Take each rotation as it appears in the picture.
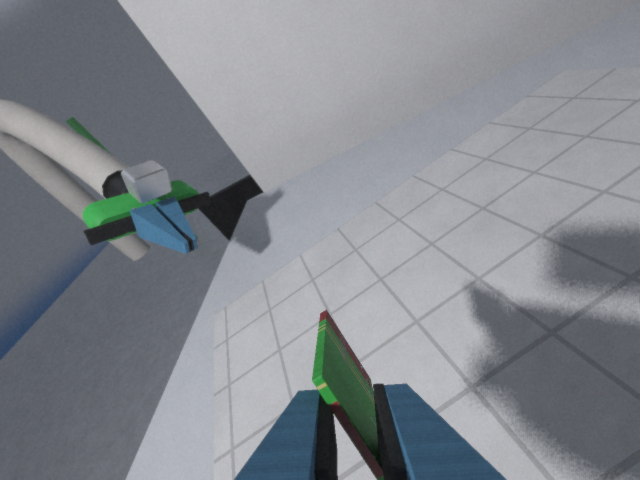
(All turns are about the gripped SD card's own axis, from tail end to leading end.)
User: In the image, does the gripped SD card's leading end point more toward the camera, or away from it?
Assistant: away
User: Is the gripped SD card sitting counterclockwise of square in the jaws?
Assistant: yes
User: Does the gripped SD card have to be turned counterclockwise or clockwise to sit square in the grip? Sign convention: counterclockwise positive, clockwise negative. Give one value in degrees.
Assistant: -26
